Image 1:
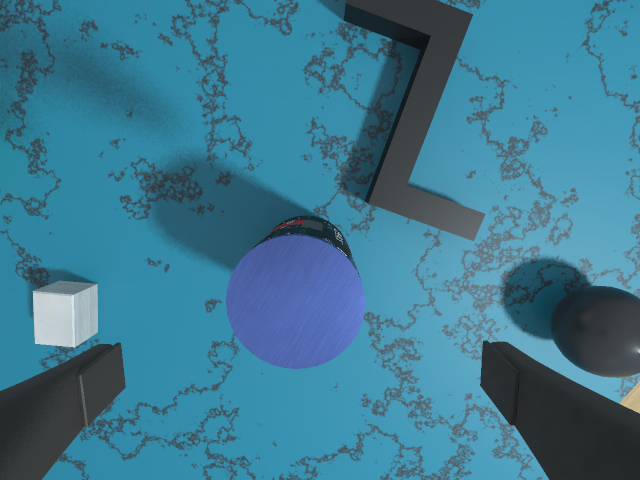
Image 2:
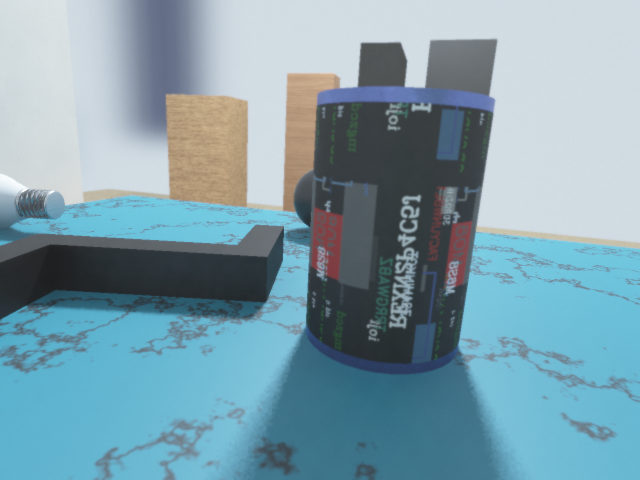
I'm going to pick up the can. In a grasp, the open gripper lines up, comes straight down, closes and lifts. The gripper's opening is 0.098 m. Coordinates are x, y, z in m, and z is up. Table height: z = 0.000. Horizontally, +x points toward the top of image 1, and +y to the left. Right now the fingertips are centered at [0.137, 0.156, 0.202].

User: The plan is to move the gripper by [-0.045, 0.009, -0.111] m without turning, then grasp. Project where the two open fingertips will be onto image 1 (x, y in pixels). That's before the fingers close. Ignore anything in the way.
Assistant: [217, 341] and [380, 340]

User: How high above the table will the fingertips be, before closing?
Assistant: 0.090 m

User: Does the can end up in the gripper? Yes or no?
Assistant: No

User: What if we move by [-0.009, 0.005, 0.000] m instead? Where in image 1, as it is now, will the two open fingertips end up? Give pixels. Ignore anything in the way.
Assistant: [110, 396] and [461, 394]
